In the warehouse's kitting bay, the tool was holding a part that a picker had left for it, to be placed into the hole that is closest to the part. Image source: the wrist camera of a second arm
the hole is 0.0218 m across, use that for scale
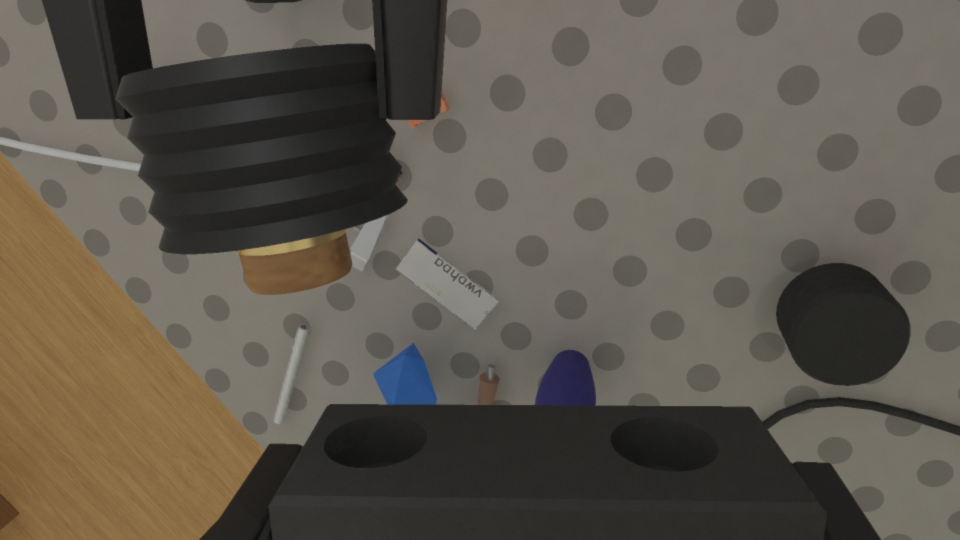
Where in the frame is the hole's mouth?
(375, 440)
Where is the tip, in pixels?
(301, 278)
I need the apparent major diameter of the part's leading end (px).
102
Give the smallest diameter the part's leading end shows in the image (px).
24
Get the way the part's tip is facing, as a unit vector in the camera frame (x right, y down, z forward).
[0.14, 0.95, 0.28]
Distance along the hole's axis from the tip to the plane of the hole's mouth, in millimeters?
35.8 mm
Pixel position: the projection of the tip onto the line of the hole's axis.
(364, 279)
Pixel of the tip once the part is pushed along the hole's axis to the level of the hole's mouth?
(317, 436)
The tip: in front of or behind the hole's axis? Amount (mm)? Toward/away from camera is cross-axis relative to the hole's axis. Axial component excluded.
4.7 mm behind
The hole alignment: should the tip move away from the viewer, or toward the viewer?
Toward
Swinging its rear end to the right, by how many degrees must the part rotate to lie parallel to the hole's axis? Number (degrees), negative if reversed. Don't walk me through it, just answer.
+7
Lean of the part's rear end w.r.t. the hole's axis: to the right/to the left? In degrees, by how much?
7° left
